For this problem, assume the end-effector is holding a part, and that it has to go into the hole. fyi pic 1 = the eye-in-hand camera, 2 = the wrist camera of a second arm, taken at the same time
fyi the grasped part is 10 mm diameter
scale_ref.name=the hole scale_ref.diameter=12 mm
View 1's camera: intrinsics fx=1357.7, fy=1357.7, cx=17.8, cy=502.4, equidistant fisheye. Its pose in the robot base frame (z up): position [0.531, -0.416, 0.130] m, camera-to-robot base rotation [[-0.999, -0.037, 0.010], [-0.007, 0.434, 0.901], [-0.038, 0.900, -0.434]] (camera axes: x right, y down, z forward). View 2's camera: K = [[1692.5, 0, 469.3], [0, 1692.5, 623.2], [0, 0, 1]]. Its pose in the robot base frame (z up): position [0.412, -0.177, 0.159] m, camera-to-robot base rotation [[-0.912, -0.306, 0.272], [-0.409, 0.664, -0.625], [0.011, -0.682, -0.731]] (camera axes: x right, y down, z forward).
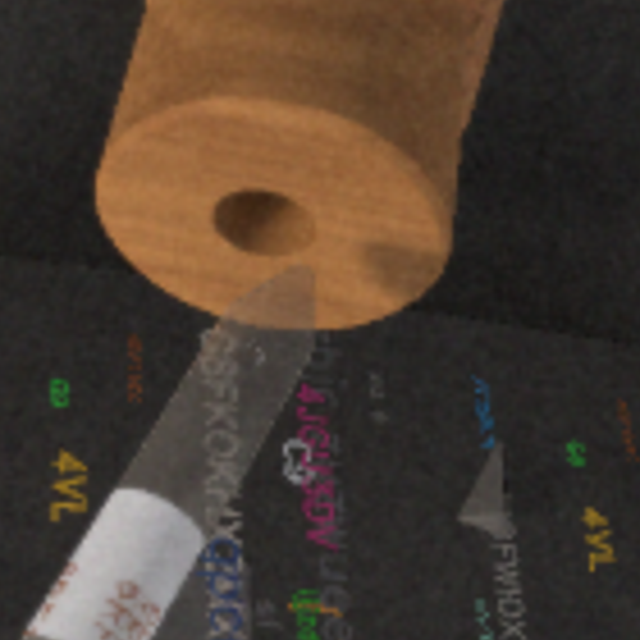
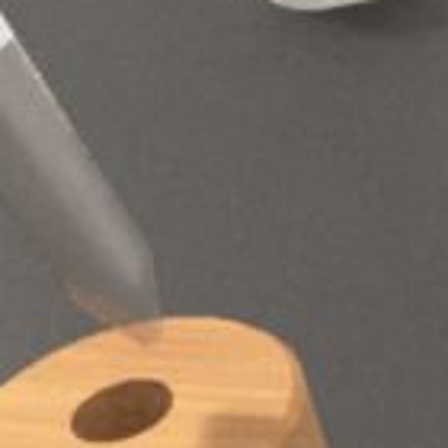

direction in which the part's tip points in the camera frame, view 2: [0.44, 0.73, 0.53]
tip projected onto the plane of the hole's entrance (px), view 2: (174, 397)
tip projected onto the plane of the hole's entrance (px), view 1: (313, 217)
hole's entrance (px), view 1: (263, 224)
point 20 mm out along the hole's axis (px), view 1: (233, 372)
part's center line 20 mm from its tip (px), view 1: (221, 412)
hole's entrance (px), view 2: (121, 410)
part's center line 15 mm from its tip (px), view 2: (75, 222)
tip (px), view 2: (153, 340)
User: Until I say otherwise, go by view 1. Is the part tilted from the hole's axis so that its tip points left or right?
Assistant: right
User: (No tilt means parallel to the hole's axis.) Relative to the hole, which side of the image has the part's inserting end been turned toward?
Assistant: Right
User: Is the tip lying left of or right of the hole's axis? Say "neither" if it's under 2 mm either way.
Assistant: right
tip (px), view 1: (304, 272)
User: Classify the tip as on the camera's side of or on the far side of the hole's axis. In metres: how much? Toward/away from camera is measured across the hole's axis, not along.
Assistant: 0.003 m to the camera's side
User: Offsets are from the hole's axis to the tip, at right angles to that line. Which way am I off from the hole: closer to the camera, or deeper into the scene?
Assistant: Closer to the camera.
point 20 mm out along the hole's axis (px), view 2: (59, 255)
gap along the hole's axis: 0.008 m
